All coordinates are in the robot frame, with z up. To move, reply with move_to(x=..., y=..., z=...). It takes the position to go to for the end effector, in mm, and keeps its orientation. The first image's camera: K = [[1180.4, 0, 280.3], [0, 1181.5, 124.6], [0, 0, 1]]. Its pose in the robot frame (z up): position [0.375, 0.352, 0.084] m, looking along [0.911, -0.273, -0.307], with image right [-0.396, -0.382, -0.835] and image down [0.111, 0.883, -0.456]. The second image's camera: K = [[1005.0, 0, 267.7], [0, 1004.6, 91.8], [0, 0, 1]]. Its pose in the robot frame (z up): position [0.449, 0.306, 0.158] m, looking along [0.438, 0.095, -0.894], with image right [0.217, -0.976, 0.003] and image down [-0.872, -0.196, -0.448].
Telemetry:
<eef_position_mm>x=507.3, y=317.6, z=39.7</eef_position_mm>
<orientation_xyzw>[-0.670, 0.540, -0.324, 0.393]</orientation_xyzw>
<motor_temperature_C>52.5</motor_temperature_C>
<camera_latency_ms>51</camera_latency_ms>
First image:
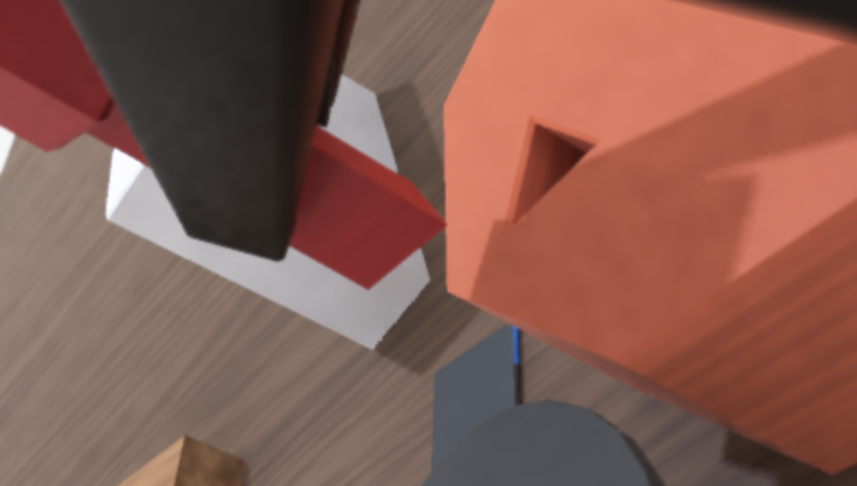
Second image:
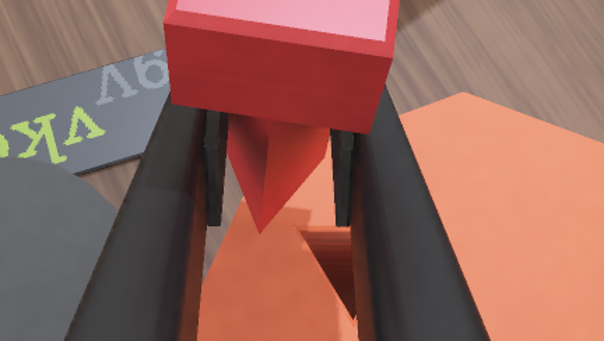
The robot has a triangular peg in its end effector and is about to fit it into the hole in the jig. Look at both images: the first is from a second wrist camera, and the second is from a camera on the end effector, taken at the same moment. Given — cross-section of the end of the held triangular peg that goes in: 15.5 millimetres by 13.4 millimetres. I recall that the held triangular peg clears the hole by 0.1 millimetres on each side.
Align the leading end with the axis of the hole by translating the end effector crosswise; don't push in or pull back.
move_to(x=501.3, y=303.3, z=39.7)
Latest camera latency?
51 ms
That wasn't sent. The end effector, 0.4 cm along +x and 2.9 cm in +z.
move_to(x=511.3, y=317.6, z=68.7)
